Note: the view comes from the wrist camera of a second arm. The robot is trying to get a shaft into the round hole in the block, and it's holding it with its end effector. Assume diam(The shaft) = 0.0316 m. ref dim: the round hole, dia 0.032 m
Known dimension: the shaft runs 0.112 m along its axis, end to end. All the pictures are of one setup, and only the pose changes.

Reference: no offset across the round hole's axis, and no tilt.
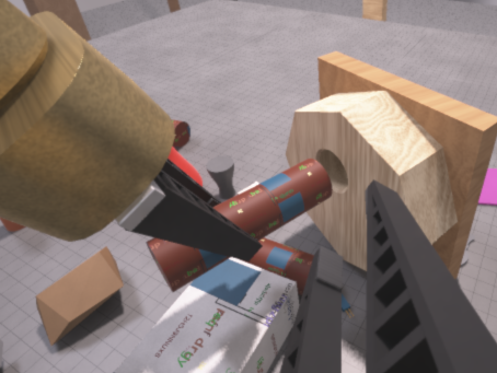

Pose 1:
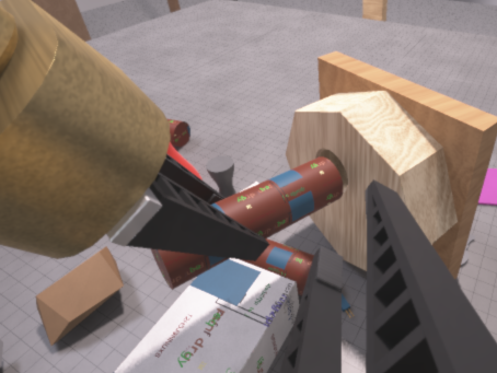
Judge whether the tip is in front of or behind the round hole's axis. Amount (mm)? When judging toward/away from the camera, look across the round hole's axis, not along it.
In front, 13 mm

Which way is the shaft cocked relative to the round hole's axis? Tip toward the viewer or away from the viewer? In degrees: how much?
Away, 3 degrees

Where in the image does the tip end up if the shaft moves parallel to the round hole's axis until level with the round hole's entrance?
(341, 170)

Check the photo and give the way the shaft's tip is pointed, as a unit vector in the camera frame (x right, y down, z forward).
[0.75, -0.34, 0.56]

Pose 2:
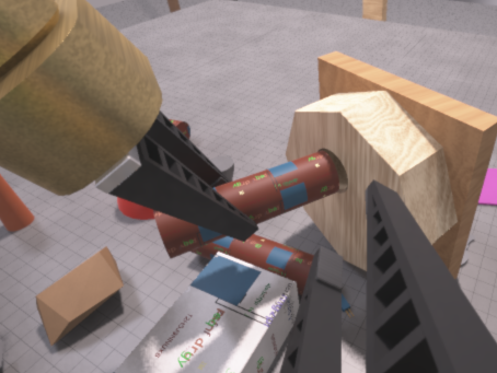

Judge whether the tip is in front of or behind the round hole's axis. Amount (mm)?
In front, 4 mm

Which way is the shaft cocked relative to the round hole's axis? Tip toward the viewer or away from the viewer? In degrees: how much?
Toward, 9 degrees

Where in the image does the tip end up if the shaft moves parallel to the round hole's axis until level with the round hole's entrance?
(333, 168)

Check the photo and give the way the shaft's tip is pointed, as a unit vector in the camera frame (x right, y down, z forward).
[0.87, -0.31, 0.38]

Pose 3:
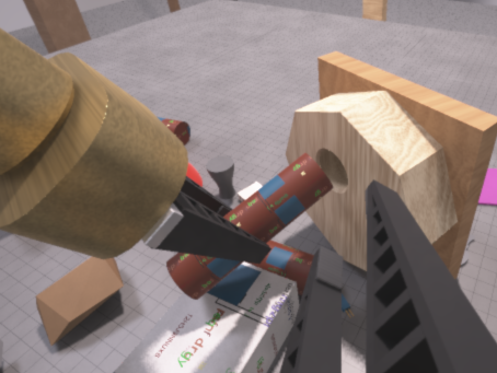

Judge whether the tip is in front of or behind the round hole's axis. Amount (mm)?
In front, 5 mm

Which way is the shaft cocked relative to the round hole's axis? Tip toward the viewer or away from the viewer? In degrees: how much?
Toward, 21 degrees

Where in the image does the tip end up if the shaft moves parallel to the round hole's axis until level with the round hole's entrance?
(331, 163)

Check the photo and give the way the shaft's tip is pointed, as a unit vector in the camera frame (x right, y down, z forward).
[0.77, -0.62, 0.19]

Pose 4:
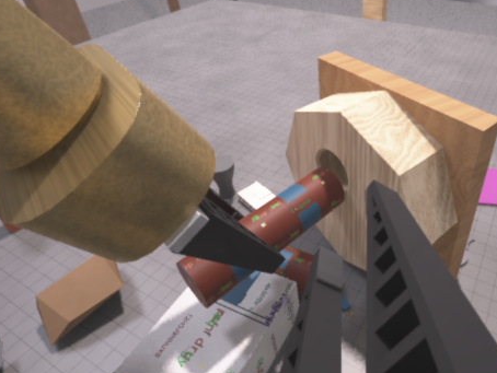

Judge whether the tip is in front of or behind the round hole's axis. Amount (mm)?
Behind, 9 mm

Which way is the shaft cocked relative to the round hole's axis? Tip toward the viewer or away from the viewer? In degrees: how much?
Away, 2 degrees

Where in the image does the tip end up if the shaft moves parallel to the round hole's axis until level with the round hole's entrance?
(332, 184)

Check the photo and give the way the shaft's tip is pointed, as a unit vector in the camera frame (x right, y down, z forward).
[0.69, -0.46, 0.56]

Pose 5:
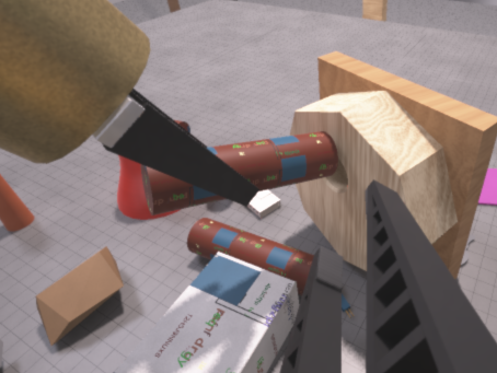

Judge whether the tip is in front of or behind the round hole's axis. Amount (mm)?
In front, 12 mm

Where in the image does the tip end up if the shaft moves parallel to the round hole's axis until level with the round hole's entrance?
(330, 151)

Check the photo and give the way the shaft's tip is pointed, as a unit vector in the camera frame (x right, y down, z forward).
[0.82, -0.15, 0.55]
